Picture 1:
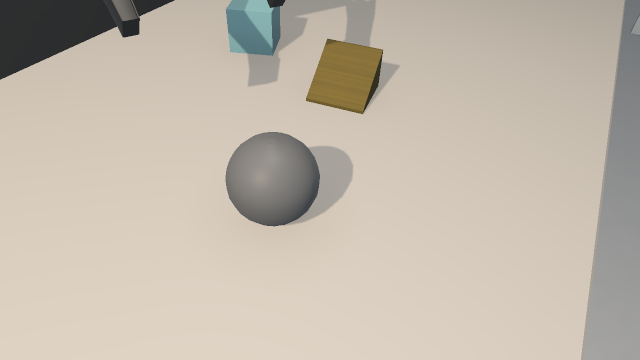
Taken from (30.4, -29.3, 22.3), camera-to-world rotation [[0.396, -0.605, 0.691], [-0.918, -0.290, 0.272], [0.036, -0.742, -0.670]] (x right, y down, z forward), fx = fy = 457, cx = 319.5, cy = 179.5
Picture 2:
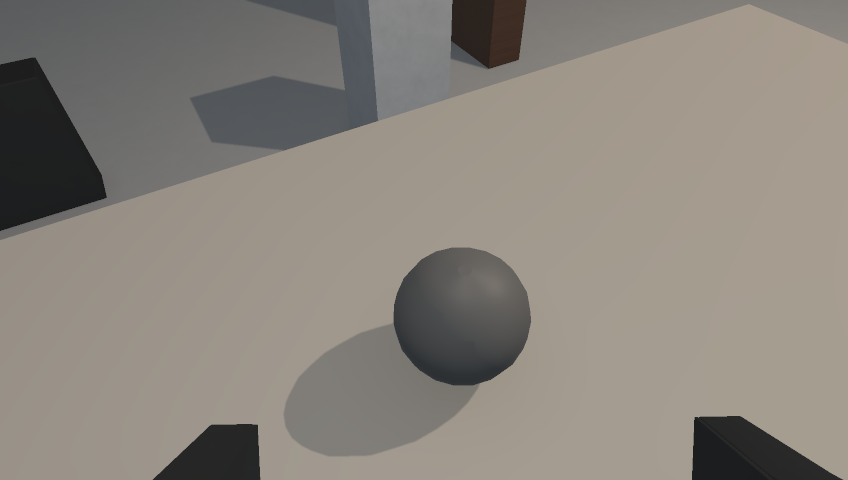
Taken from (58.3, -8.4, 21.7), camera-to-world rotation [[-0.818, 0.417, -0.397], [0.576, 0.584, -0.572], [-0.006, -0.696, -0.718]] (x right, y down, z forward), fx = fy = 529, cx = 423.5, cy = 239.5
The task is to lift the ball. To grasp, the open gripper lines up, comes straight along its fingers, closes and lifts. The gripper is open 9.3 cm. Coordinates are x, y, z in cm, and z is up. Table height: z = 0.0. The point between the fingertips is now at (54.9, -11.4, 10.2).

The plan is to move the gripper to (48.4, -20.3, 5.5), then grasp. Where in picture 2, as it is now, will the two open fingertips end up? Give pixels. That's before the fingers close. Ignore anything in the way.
(347, 245) and (566, 242)

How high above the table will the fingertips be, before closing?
5.5 cm

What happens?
It slips out of the fingers as they lift.

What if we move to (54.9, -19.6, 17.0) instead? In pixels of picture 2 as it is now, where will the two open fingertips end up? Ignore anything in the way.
(30, 18) and (472, 13)

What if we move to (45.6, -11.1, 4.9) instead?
(546, 378) and (809, 374)
